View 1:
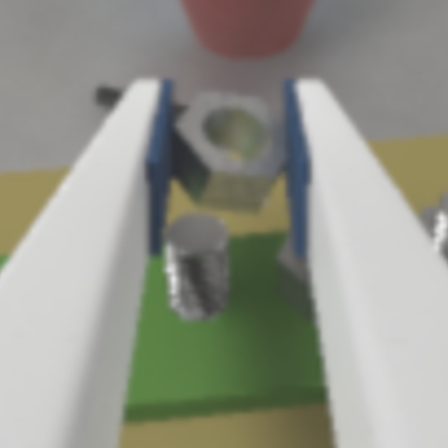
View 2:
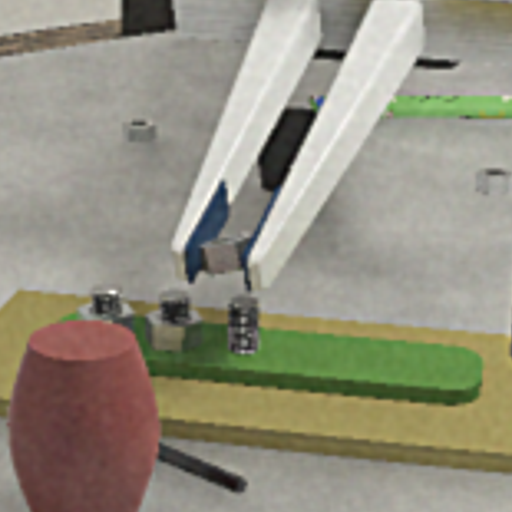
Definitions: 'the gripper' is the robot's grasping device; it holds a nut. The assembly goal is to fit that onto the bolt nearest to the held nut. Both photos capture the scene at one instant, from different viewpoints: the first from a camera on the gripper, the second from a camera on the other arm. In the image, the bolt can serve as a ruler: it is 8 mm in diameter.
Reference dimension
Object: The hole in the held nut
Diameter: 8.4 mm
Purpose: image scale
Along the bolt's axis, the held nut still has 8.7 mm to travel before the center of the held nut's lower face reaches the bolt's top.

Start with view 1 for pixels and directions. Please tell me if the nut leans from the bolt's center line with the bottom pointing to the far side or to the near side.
Far side
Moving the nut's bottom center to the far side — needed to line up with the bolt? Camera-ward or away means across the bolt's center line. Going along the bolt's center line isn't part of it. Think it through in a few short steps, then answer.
View 1: bottom at (221, 172), bolt at (196, 232)
View 2: bottom at (231, 267), bolt at (244, 300)
Let g be the gap along the axis, d the offset away from view 1's camera, and s the offset to the right in view 1
s ≈ 3.0 mm
In view 1 it looks 7.2 mm out along the axis: 0.71 g + 0.71 d - 0.01 s = 7.2
In view 2 it looks 7.9 mm out along the axis: 0.94 g - 0.33 d + 0.1 s = 7.9
Solving: g = 8.6 mm, d = 1.6 mm
So: No
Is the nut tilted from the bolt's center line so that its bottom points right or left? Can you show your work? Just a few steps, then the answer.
Bottom at (221, 172)
10 mm back along its center line: (245, 113)
If it were straight, that would be at (220, 106)
The difference has a component of 24.4 px right
At about 8.78 px/mm, that's 24.4 / 8.78 = 2.8 mm
Its tail end leans asin(2.8 / 10) = 16° that way, so its bottom points left
So: Left
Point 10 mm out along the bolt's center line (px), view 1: (195, 172)
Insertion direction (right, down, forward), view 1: [0.00, 0.80, 0.60]
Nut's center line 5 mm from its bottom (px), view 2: (227, 247)
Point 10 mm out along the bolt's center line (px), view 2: (245, 262)
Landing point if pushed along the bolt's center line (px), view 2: (230, 301)
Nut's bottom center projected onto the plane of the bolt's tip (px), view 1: (221, 223)
